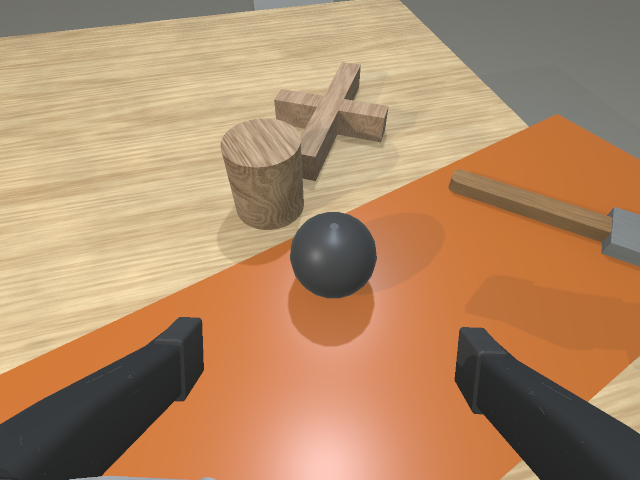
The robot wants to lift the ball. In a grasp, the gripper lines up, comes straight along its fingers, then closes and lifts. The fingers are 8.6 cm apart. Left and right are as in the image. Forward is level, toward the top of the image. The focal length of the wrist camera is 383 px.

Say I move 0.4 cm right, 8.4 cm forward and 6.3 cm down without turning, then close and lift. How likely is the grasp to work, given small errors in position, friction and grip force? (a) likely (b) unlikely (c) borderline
b

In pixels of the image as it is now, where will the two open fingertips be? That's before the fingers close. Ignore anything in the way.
(261, 257) and (403, 262)

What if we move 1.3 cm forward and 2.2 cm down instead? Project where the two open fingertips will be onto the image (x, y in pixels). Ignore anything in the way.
(222, 336) and (434, 344)

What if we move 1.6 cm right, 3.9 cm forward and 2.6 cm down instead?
(268, 289) and (456, 295)
